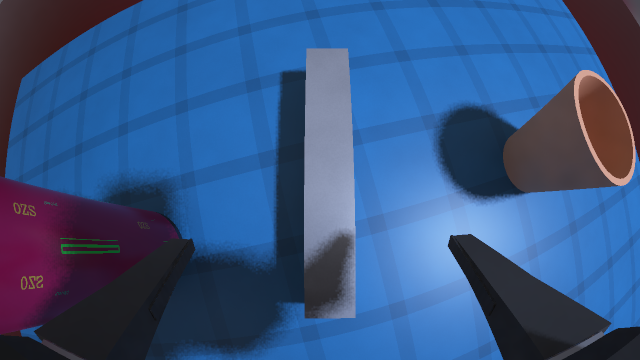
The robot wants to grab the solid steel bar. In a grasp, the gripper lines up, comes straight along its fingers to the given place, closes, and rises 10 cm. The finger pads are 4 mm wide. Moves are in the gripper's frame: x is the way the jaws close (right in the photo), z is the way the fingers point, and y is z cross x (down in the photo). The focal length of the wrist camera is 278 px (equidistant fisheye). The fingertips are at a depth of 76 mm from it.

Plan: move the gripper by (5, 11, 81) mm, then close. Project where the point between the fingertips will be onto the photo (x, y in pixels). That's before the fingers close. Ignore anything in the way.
(328, 173)

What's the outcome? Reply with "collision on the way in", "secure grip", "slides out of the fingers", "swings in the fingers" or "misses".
secure grip

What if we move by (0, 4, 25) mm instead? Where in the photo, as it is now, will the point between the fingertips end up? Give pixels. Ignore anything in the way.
(321, 213)

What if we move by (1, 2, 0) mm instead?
(323, 252)
